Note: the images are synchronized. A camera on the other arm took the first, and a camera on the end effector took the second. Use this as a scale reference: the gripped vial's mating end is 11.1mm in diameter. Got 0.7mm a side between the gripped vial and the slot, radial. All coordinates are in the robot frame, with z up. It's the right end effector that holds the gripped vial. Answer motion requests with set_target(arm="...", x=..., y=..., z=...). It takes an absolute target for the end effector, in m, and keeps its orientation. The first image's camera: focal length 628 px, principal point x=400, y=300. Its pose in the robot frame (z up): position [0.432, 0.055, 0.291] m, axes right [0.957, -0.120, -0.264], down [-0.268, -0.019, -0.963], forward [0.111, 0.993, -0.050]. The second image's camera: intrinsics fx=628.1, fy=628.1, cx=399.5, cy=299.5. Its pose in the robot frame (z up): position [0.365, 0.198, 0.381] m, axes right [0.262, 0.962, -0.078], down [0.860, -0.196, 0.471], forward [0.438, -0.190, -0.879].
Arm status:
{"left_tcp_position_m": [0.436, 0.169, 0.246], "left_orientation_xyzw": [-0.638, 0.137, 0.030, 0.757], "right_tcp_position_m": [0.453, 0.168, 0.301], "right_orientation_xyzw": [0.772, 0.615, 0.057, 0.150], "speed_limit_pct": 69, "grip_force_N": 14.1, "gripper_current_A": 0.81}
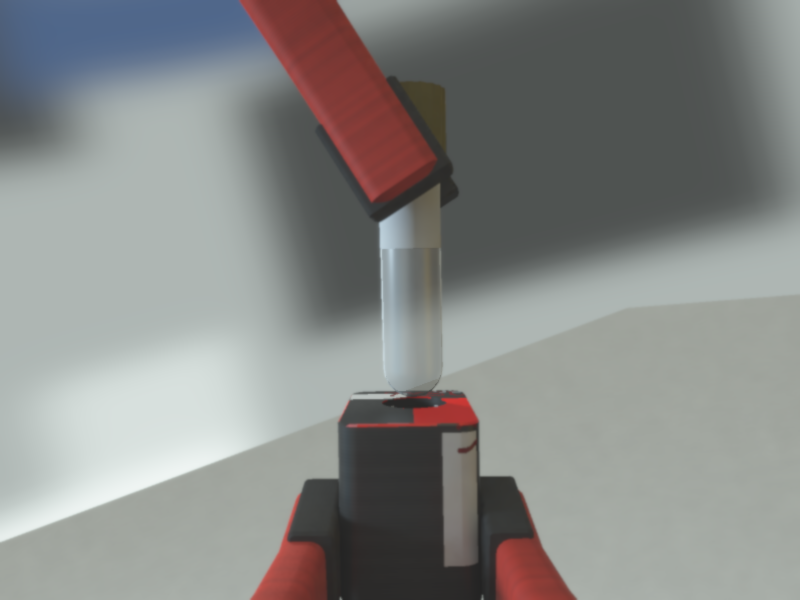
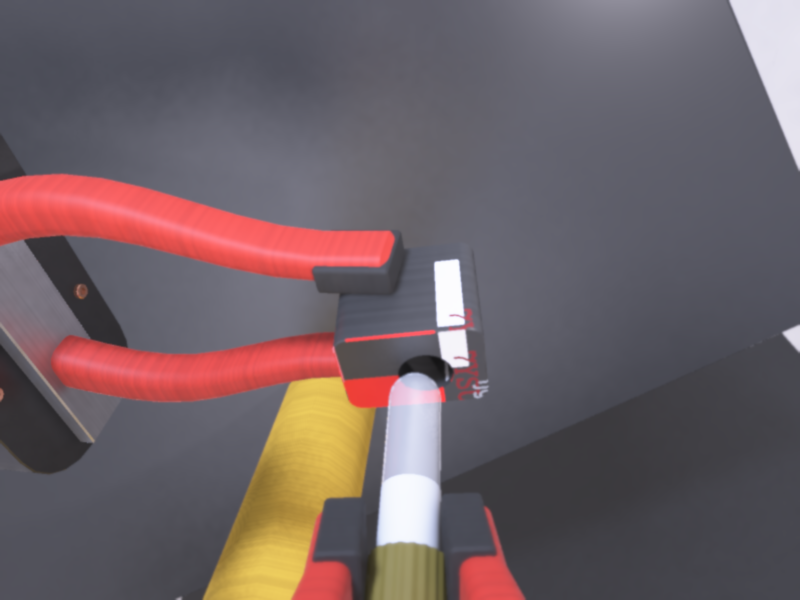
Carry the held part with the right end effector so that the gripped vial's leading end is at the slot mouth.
set_target(arm="right", x=0.453, y=0.170, z=0.299)

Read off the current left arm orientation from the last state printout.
[-0.638, 0.137, 0.030, 0.757]
